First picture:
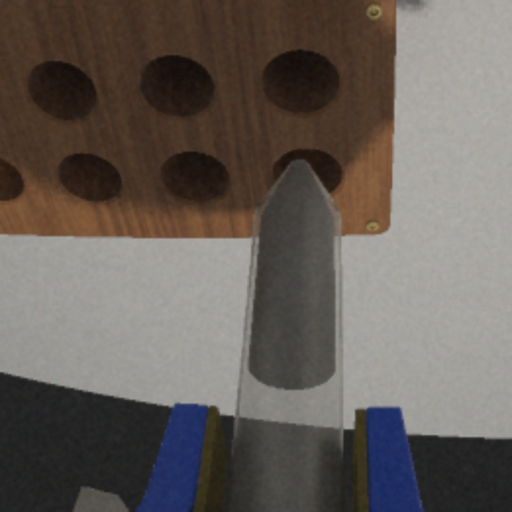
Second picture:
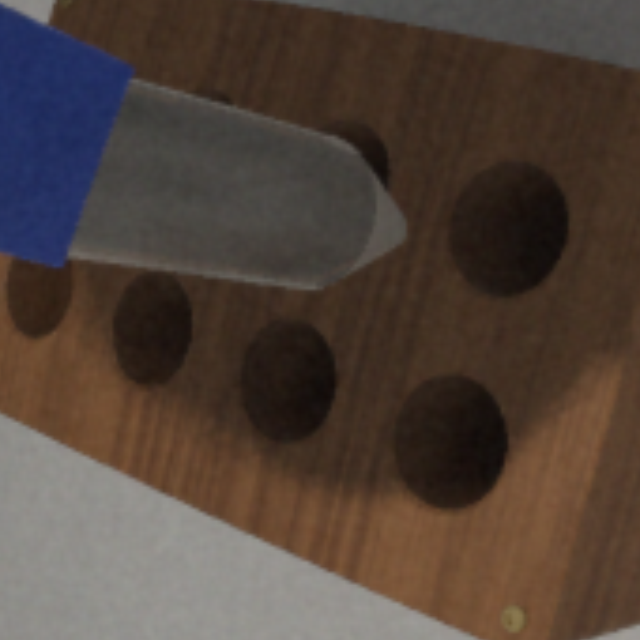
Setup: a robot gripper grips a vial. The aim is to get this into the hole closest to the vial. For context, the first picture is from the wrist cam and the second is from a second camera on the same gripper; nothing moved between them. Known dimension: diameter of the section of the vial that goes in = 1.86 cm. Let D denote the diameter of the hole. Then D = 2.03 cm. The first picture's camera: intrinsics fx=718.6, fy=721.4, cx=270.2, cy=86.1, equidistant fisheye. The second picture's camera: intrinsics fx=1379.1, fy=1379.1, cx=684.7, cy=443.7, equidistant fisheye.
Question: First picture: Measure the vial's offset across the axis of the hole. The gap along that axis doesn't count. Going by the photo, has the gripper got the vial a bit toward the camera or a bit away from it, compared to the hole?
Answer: A bit away from the camera, 3.9 mm.
